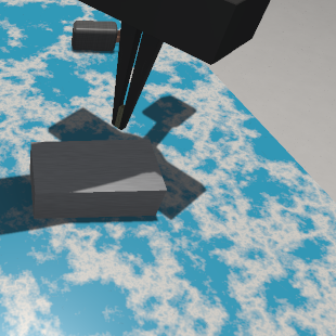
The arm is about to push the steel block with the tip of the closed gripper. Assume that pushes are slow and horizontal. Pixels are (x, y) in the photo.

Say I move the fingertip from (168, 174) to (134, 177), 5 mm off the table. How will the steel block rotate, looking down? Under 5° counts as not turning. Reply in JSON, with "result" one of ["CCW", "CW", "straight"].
{"result": "straight"}
